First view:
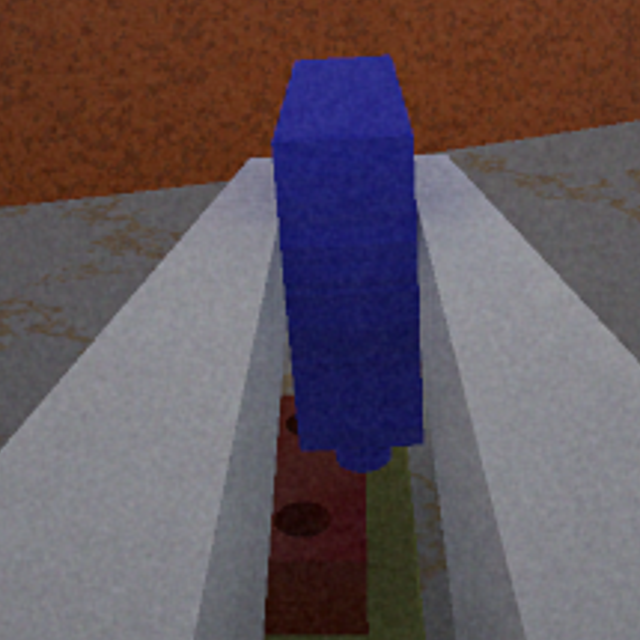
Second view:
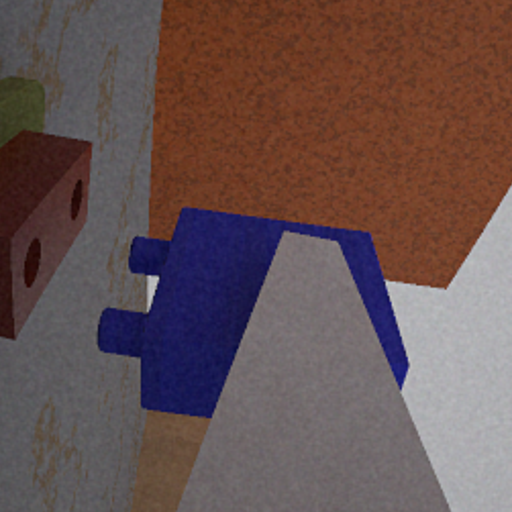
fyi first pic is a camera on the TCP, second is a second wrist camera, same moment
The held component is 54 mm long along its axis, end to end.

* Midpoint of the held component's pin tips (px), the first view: (362, 408)
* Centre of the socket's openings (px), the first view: (306, 468)
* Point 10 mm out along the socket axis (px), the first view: (304, 422)
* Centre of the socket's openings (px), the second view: (56, 228)
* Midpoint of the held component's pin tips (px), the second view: (117, 288)
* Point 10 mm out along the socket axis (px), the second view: (103, 237)
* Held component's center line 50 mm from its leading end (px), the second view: (359, 319)
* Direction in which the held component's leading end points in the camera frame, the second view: [-0.98, -0.14, -0.15]
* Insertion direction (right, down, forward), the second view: [-0.97, -0.18, -0.16]
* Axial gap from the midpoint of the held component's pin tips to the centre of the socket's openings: 14.2 mm
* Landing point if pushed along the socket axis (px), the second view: (52, 274)
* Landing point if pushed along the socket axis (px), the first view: (363, 474)

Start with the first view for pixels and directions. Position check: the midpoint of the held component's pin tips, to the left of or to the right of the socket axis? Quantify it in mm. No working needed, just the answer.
Right, 9.7 mm

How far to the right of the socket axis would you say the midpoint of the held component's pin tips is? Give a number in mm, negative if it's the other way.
9.7

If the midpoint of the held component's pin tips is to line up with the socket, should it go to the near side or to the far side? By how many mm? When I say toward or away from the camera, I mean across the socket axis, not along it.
Far side, 2.5 mm

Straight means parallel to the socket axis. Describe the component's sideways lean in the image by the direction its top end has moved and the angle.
Left, 2°

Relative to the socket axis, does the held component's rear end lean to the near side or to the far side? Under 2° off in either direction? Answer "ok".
ok
